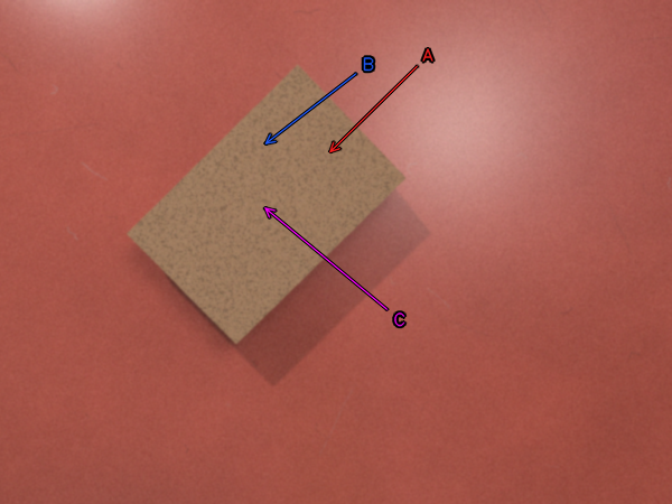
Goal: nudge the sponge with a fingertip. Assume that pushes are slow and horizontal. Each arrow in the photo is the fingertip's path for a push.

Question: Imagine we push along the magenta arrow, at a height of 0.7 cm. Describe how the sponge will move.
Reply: It slides along with almost no turn.
